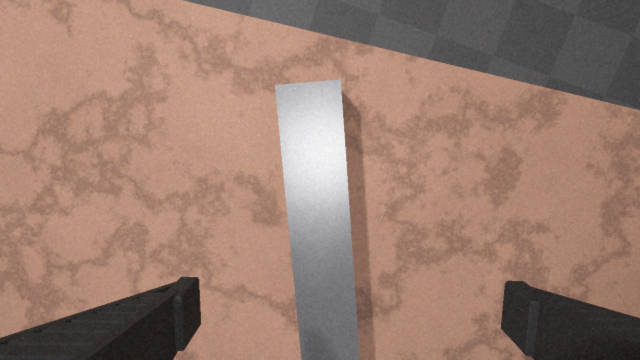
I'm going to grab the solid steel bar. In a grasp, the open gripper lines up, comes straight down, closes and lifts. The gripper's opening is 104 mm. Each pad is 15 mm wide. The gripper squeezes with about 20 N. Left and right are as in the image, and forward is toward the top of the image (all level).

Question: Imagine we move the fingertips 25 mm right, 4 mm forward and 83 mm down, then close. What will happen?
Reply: A finger hits the solid steel bar on the way in.

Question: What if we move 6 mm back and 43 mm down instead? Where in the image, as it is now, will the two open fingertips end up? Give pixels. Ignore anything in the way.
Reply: (235, 265) and (451, 268)

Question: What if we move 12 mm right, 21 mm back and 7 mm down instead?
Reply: (241, 342) and (518, 346)

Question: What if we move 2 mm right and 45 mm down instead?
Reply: (239, 253) and (454, 256)
